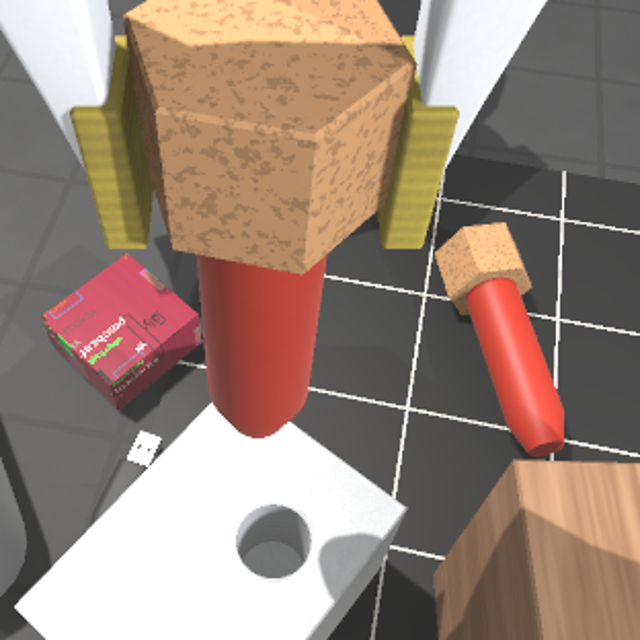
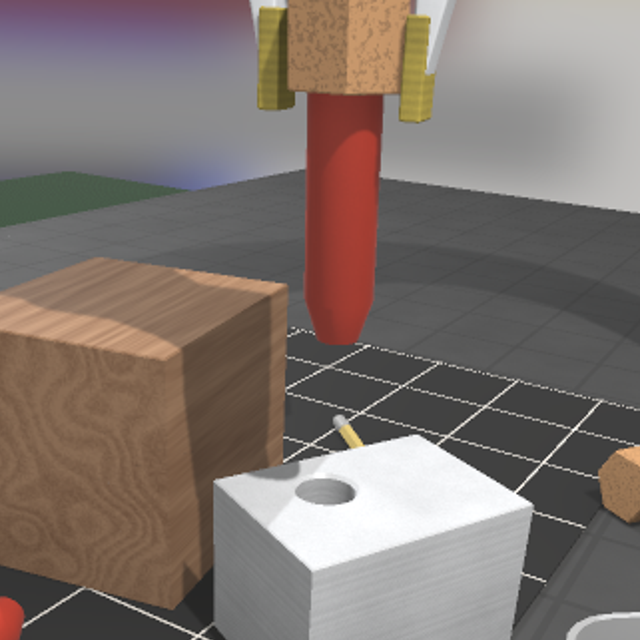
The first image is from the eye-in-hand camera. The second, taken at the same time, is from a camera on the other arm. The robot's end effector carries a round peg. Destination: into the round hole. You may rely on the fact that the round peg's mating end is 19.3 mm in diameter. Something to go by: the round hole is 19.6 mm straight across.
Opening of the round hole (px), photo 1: [273, 539]
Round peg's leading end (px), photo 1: [257, 412]
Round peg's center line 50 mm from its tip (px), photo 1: [261, 255]
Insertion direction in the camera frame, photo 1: [0.00, 0.51, 0.86]
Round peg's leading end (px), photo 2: [337, 338]
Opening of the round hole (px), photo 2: [325, 488]
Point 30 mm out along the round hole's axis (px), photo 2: [330, 401]
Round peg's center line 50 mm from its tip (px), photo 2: [343, 153]
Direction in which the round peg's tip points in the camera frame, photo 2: [-0.03, 0.89, 0.46]
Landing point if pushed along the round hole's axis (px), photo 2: [327, 503]
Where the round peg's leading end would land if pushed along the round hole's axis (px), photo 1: [259, 503]
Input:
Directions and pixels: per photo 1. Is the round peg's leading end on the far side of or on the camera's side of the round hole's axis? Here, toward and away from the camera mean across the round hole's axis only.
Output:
Far side
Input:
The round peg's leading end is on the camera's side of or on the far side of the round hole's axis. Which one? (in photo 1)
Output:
Far side
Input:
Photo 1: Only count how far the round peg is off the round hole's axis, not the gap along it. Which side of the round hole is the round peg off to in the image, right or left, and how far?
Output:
Left, 4 mm
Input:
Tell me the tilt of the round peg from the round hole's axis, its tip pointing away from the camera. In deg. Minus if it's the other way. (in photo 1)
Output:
-1
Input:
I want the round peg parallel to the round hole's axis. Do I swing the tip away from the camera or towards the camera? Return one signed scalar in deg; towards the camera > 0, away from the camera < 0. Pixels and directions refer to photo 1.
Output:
-1
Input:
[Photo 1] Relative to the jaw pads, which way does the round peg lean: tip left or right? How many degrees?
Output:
Left, 1°
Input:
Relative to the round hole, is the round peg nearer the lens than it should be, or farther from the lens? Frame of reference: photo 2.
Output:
Nearer
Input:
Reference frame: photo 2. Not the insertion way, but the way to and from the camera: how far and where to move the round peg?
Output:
10 mm farther from the camera
